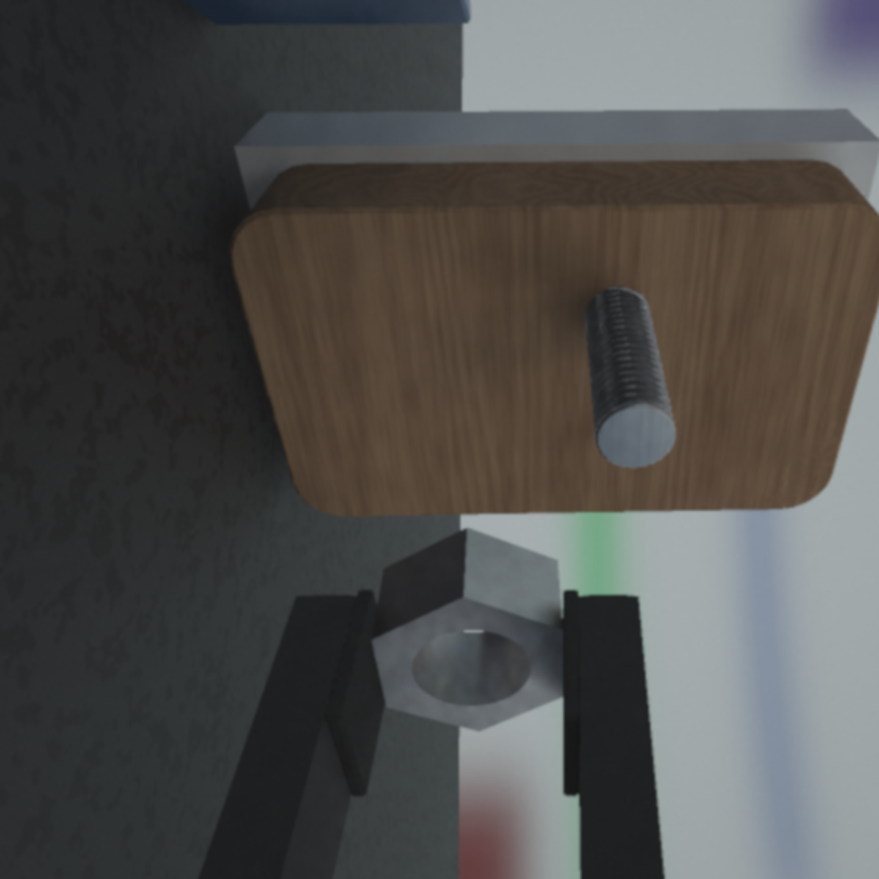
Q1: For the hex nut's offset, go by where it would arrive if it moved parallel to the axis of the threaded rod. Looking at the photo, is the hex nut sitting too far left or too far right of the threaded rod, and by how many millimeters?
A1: Too far left, 21 mm

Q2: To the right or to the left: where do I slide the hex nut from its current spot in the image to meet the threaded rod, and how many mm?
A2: To the right, 21 mm

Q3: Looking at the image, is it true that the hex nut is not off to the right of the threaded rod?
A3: Yes

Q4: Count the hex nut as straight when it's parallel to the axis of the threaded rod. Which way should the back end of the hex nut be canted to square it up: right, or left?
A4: It should be canted left.
